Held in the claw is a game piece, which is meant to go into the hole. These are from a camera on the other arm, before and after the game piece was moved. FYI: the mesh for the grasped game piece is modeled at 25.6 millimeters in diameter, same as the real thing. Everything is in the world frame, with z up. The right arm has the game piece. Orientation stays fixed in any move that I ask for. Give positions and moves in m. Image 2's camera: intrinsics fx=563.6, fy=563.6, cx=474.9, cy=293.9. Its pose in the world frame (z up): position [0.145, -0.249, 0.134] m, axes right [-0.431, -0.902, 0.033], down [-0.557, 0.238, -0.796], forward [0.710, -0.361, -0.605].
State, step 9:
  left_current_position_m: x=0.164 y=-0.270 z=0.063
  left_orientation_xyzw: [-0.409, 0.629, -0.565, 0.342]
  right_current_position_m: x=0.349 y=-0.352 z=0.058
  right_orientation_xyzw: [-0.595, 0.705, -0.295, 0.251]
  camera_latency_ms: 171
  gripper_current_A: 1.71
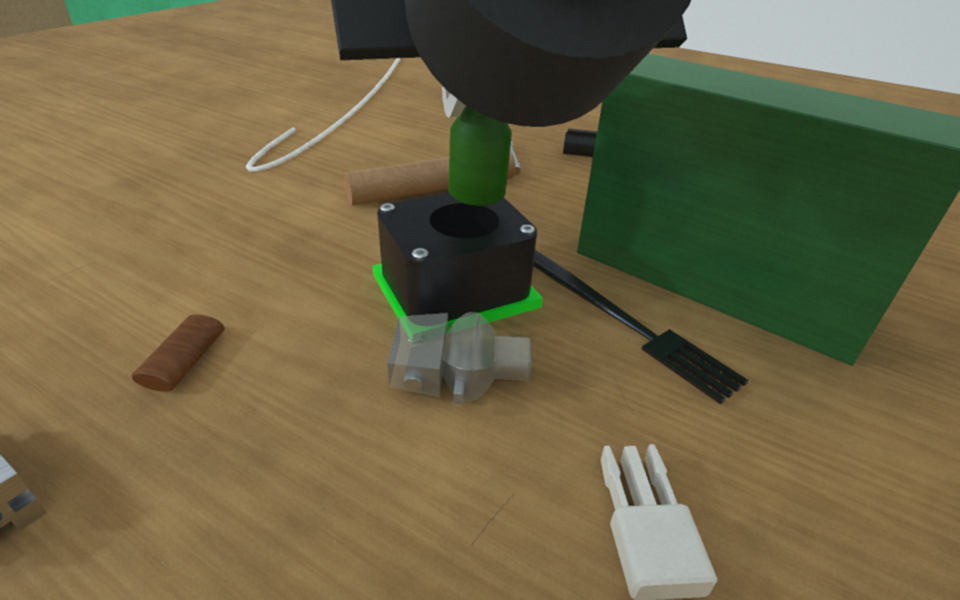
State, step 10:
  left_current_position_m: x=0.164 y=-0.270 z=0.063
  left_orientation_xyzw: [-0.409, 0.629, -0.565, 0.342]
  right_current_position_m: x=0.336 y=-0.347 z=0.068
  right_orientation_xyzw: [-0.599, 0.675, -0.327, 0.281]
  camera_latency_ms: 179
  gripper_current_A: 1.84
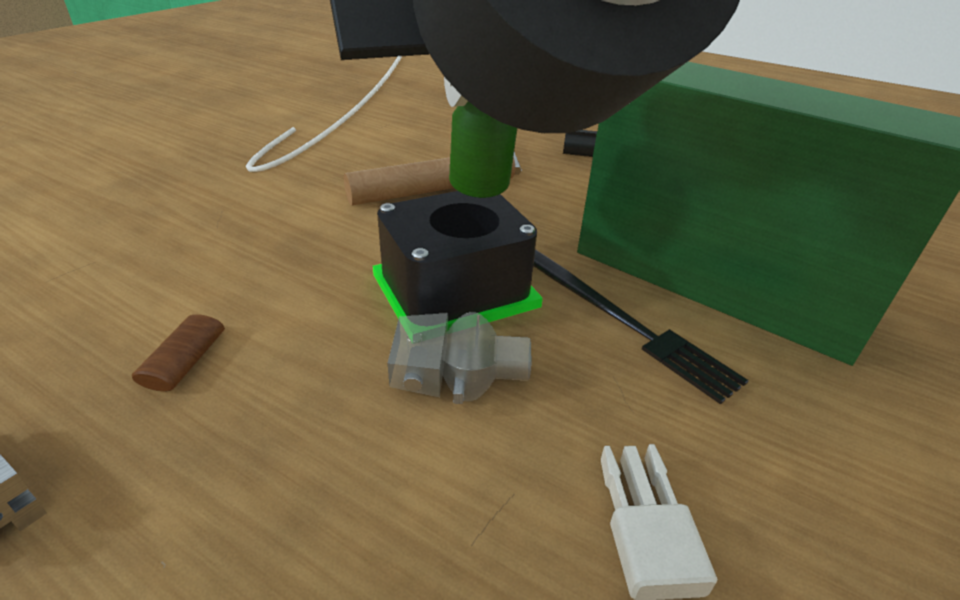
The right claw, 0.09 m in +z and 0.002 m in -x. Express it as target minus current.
x=-0.002 y=0.000 z=0.090
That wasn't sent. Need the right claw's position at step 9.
x=0.349 y=-0.352 z=0.058
